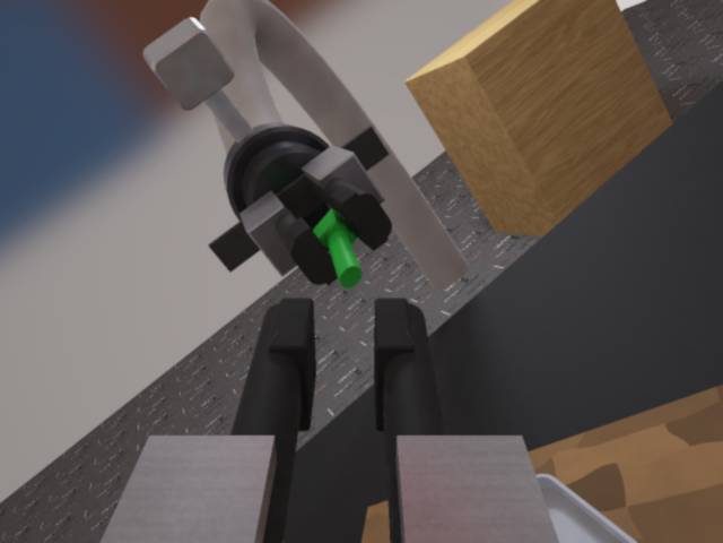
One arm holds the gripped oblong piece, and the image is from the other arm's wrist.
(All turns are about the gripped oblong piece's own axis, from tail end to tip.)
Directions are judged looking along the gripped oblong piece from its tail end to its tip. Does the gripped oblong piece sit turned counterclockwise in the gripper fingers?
no
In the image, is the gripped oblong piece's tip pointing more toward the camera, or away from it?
toward
